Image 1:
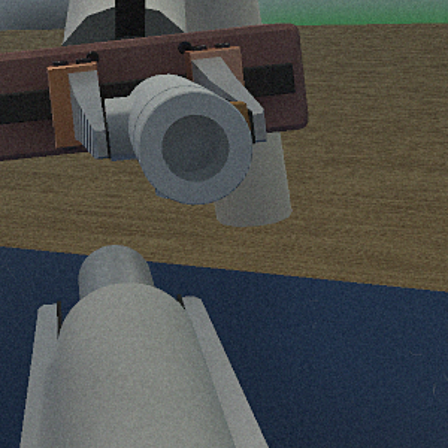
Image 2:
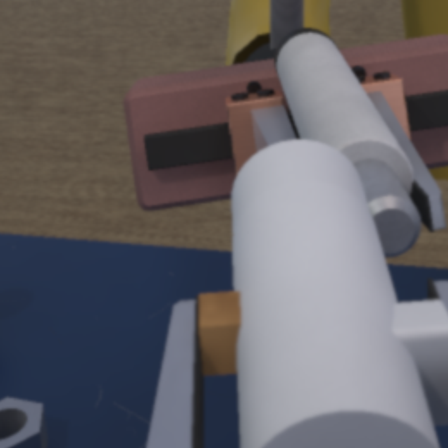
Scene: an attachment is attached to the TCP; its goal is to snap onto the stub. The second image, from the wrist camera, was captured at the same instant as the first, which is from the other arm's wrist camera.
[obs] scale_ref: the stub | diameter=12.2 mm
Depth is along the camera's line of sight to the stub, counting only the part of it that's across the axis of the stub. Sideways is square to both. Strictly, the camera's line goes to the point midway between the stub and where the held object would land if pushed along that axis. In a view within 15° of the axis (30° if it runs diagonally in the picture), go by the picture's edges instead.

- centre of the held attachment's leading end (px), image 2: (297, 196)
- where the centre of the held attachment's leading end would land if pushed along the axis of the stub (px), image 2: (286, 160)
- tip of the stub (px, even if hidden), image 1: (113, 274)
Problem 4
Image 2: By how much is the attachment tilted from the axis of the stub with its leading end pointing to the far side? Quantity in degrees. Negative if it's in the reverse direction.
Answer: -8.7
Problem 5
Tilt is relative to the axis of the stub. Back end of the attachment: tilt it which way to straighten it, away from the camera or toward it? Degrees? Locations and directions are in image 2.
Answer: Toward the camera, 8.7°
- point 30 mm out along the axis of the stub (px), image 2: (434, 321)
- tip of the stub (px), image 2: (390, 231)
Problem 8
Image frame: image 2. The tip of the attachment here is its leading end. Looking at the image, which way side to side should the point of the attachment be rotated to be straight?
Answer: Left
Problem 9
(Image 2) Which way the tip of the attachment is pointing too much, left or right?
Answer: It points too much to the right.
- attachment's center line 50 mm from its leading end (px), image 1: (168, 118)
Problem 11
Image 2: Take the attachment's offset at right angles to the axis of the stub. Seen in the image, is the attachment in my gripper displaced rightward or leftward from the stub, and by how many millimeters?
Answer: Leftward, 12.7 mm
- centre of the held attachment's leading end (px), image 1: (195, 148)
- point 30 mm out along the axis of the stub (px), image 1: (101, 206)
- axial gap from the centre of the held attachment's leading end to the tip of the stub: 15.4 mm
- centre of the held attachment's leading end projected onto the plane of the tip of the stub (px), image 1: (212, 176)
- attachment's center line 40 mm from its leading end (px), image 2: (327, 386)
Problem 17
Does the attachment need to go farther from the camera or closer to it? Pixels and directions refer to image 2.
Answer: Farther from the camera, by 20.0 mm.
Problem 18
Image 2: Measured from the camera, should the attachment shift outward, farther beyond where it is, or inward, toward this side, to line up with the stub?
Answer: Outward
